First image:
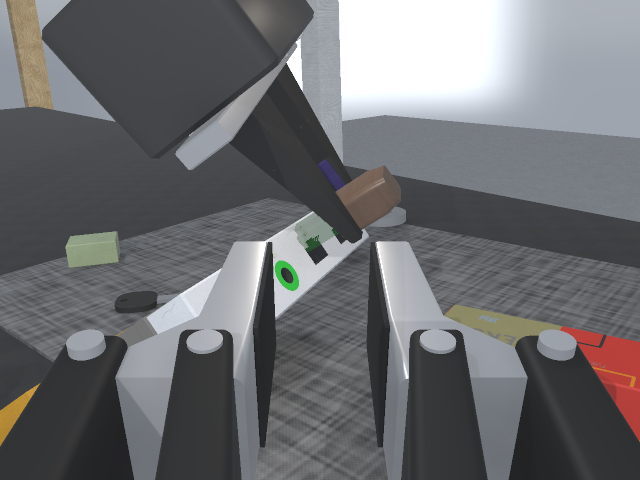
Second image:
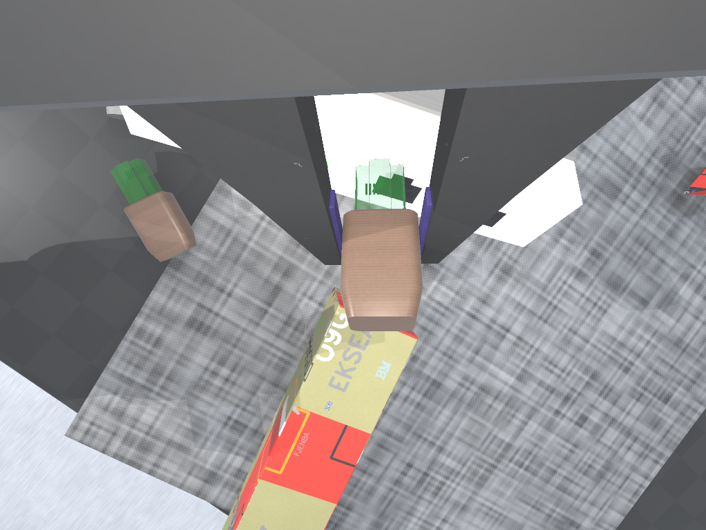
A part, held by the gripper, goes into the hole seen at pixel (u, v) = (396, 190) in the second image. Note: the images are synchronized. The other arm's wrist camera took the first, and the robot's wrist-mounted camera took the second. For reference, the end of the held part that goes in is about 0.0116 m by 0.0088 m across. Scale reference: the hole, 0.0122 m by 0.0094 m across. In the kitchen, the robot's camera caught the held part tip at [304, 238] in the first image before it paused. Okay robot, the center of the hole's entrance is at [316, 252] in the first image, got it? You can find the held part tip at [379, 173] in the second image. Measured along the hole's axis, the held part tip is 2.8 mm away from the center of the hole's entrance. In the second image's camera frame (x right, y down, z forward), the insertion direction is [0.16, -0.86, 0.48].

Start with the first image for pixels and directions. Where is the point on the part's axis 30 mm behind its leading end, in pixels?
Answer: [370, 196]
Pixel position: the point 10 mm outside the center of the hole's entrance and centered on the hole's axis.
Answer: [336, 239]
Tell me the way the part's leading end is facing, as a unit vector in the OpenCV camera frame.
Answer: [-0.79, 0.49, 0.37]
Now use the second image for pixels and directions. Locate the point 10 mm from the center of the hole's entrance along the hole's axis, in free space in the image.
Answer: [392, 219]
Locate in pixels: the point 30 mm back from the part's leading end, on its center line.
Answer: [381, 283]
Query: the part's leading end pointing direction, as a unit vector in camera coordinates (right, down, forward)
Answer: [0.02, -0.90, 0.43]
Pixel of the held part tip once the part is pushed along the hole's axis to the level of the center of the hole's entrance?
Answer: [381, 165]
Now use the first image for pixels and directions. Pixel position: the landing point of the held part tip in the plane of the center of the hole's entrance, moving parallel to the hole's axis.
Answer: [298, 241]
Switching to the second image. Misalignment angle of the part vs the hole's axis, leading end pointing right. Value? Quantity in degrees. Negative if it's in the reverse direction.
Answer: -8
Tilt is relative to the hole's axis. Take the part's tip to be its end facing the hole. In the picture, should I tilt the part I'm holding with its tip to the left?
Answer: No
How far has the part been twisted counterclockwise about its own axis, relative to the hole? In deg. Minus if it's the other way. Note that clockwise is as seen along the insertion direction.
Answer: 18
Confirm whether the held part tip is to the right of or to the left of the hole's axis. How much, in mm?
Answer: Left, 5.0 mm
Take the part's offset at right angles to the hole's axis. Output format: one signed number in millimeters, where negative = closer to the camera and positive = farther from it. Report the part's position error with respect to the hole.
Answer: -8.6
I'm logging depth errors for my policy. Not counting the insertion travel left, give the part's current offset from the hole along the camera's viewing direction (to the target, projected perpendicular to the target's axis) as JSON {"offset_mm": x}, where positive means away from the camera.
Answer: {"offset_mm": -8.6}
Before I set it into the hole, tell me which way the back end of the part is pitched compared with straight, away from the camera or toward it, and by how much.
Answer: Away from the camera by 3°
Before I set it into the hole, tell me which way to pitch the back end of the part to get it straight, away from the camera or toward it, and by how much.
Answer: Toward the camera by 3°
